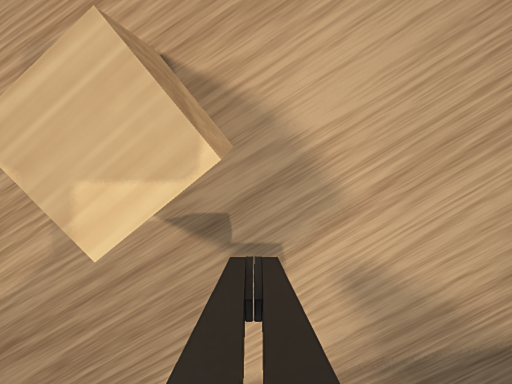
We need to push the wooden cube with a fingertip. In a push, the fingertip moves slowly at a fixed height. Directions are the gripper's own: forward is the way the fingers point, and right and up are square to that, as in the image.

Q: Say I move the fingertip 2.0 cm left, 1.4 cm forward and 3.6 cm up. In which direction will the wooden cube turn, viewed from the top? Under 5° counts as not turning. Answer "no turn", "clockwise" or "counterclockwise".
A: counterclockwise
